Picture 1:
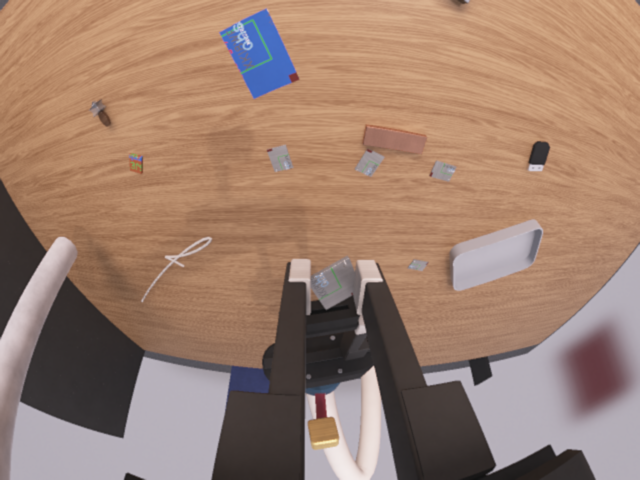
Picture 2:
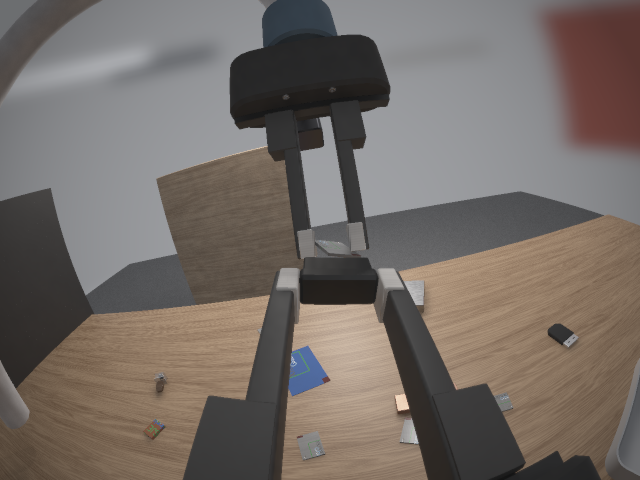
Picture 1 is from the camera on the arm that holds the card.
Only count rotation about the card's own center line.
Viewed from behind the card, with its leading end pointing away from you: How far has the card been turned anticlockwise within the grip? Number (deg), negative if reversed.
+22
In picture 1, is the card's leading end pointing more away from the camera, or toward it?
Away
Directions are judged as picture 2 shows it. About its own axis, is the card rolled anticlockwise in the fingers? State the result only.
No
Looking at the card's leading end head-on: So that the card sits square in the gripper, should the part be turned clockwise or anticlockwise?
Anticlockwise
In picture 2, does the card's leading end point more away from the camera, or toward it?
Toward
